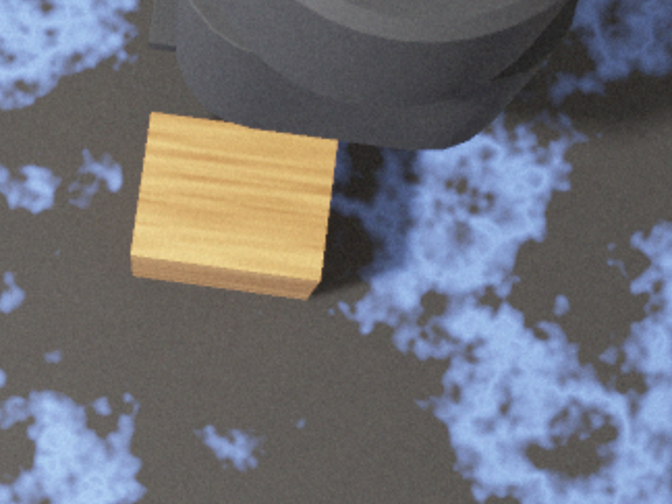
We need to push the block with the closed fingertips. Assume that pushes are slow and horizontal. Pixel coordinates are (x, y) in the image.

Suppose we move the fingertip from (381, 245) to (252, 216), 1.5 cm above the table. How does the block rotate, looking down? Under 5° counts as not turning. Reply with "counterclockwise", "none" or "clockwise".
none
